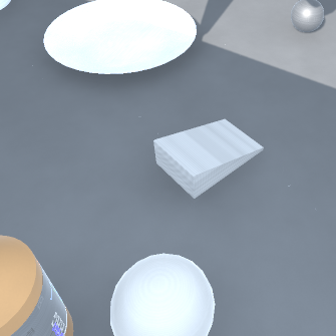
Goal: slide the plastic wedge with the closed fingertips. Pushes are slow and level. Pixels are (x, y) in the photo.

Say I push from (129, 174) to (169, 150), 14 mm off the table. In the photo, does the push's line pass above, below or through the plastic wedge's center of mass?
Above it

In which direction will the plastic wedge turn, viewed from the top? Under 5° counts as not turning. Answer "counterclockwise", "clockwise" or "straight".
clockwise
